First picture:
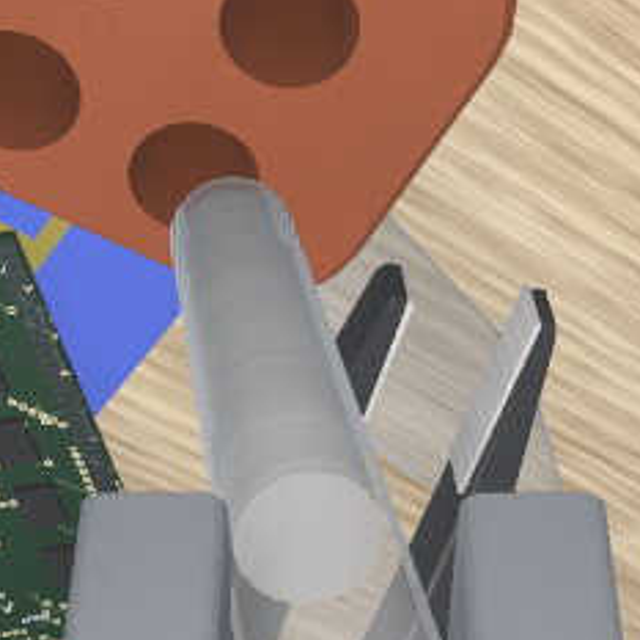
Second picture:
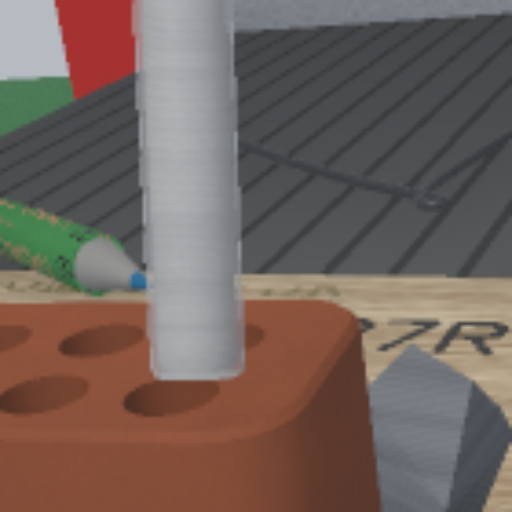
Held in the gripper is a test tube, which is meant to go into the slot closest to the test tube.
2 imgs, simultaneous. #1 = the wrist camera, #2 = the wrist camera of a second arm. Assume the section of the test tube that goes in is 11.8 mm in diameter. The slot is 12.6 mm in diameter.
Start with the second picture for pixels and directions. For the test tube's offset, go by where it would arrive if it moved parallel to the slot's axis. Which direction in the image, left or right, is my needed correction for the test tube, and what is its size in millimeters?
Left, 3.8 mm

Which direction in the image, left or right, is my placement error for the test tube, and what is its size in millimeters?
Right, 3.8 mm

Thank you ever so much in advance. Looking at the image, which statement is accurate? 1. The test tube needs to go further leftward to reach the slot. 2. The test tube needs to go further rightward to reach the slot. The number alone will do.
1

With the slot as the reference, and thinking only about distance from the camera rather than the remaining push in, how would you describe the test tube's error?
Closer to the camera than the target

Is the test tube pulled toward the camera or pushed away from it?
pulled

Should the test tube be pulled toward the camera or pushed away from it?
pushed

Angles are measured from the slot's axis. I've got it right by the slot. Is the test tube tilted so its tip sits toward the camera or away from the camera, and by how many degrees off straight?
Tip toward the camera, 14°

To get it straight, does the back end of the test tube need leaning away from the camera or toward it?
Toward the camera

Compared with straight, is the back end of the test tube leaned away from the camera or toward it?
Away from the camera

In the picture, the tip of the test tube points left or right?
left

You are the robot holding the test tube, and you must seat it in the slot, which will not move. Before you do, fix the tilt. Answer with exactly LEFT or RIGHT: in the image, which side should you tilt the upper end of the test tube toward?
LEFT

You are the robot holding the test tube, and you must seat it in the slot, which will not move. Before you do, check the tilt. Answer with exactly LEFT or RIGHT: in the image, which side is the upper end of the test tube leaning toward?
RIGHT
